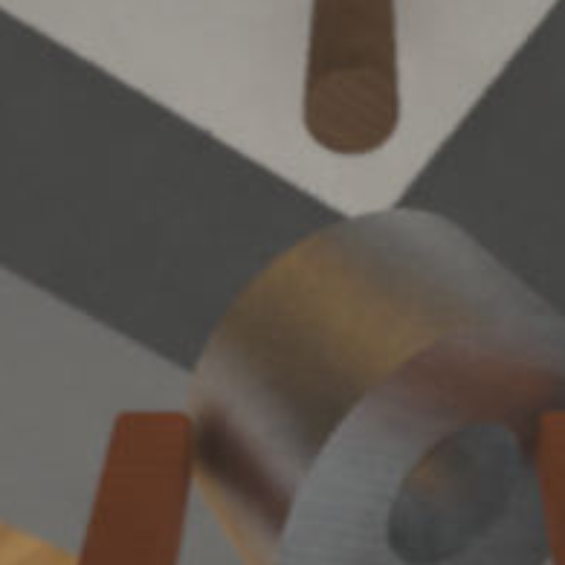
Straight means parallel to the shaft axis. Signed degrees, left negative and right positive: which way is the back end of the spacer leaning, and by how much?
+31°
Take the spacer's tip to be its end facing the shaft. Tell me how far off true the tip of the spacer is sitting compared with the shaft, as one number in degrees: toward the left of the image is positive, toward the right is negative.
31°
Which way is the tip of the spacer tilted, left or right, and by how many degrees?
Left, 31 degrees
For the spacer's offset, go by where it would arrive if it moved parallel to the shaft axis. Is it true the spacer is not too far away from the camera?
Yes
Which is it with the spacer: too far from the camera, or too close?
Too close to the camera, 2 mm.
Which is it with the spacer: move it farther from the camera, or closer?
Move it farther from the camera, 2 mm.
